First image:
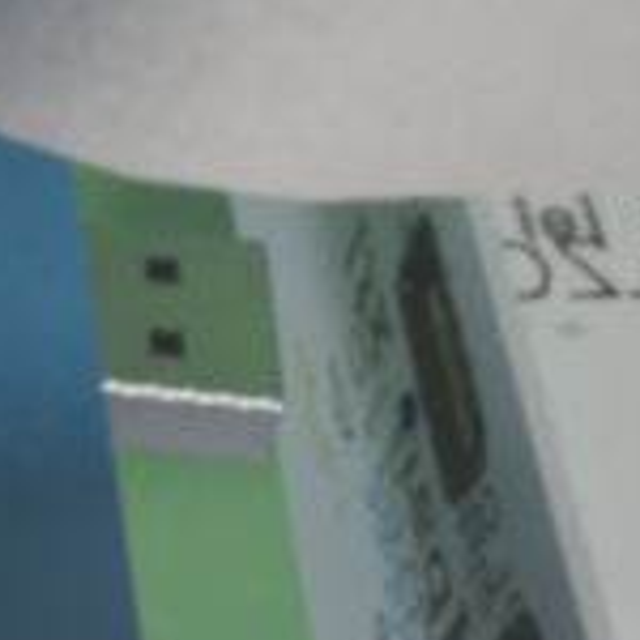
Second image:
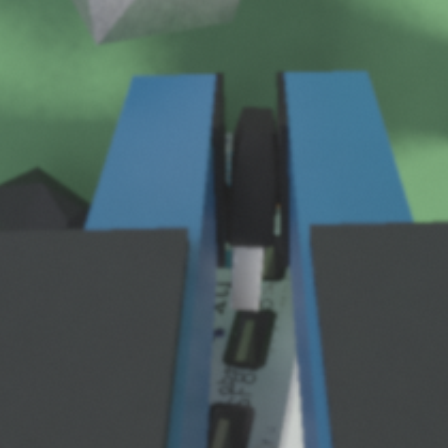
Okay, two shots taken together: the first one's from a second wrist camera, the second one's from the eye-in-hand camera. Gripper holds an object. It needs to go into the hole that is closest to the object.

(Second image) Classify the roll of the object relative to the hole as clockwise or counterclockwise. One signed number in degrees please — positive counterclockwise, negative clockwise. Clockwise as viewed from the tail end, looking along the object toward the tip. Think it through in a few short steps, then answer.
Across its tip, its midline runs from (231, 289) to (258, 290)
Matched to the hole, that would run from (231, 288) to (258, 292)
So it's rolled about 10° counterclockwise
Final answer: 10

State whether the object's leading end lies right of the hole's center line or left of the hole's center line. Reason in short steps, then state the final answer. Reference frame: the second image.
Tip at (244, 290), hole at (250, 336)
Gap along the axis ≈ 8.2 mm
Pushed straight in, it lands at (245, 329)
Its miss has a component of 4.3 px left
Scale that way ≈ 5.96 px/mm
Offset = 4.3 / 5.96 = 0.7 mm
Final answer: left

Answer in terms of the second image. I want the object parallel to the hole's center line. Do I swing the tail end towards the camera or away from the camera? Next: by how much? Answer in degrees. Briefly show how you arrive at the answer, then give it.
If it were straight, the object would be seen about 52° from end-on
It's seen about 58° from end-on
Its tail end leans 58 - 52 = 6° away from the camera, so its tip points towards the camera
Final answer: 6° towards

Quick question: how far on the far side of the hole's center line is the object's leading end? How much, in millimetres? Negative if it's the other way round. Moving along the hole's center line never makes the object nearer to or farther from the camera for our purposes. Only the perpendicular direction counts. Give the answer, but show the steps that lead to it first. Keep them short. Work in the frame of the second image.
The second image: tip at (244, 290), hole at (250, 336)
The first image: tip at (265, 347), hole at (438, 357)
Let g be the gap along the axis, d the offset away from the second image's camera, and s the offset to the right in the second image
s ≈ -0.7 mm
In the second image it looks 7.4 mm out along the axis: 0.76 g + 0.65 d = 7.4
In the first image it looks -0.8 mm across the axis (down is positive): -0.73 d - 0.68 s = -0.8
Solving: g = 8.2 mm, d = 1.7 mm
Final answer: 1.7

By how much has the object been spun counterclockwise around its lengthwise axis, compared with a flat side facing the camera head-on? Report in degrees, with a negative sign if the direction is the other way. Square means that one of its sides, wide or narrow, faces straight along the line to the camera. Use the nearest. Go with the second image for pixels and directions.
2

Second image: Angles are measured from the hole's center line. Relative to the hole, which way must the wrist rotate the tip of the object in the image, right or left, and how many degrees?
Right, 6 degrees

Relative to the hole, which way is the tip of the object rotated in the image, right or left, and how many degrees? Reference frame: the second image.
Left, 6 degrees
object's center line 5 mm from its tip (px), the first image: (169, 337)
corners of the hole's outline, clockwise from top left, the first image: (425, 231), (479, 440), (451, 488), (402, 285)
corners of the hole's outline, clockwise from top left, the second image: (242, 311), (270, 313), (258, 364), (228, 361)
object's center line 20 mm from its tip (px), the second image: (253, 179)
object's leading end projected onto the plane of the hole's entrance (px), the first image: (426, 343)
